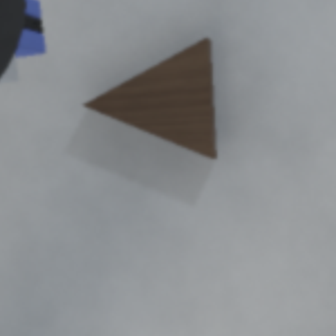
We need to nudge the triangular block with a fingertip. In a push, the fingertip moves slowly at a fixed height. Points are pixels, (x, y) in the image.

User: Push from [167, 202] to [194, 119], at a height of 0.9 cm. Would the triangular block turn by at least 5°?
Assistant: Yes.
